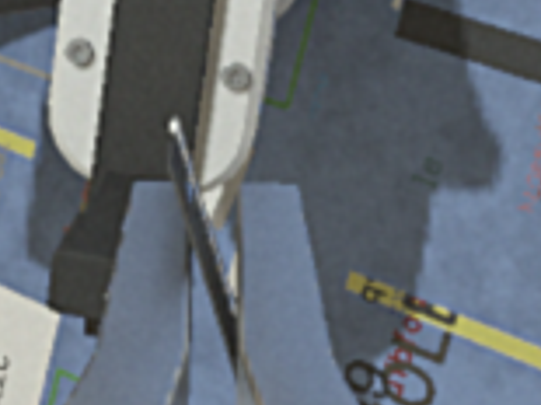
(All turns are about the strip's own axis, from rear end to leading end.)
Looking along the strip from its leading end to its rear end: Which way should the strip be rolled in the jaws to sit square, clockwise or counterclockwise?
counterclockwise

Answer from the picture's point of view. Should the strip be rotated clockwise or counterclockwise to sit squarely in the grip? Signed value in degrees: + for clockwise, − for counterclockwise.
18

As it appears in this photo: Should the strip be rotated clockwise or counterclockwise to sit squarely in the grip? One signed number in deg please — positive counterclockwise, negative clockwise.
-18

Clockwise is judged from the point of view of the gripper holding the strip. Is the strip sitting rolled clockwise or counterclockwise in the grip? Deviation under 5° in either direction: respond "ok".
counterclockwise
